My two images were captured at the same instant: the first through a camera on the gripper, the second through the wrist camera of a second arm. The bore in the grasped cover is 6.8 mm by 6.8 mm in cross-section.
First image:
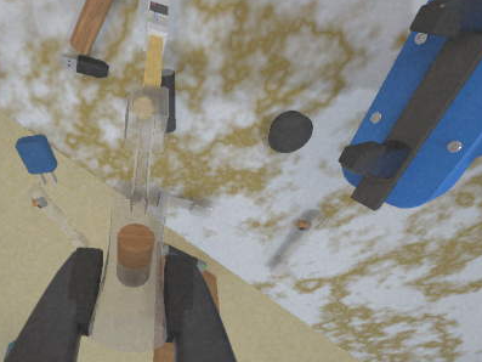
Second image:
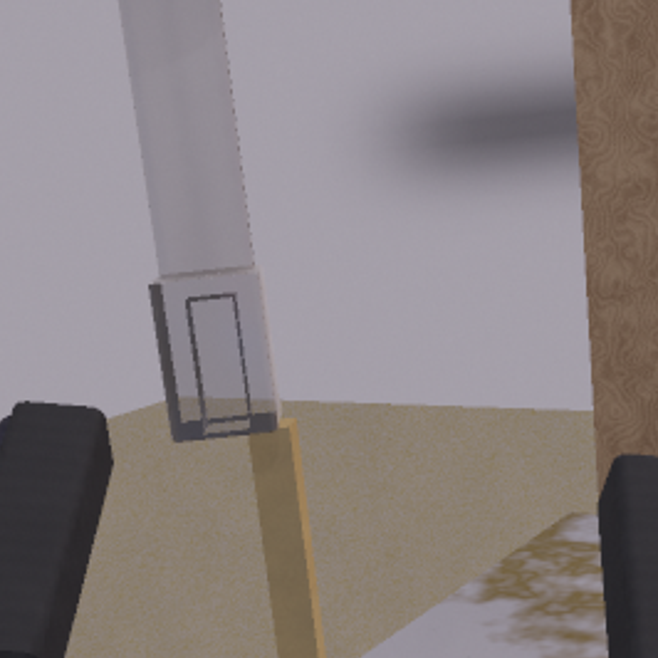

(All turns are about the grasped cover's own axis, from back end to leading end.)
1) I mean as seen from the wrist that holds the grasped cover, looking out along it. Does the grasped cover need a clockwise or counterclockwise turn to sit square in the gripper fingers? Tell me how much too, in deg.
0 degrees
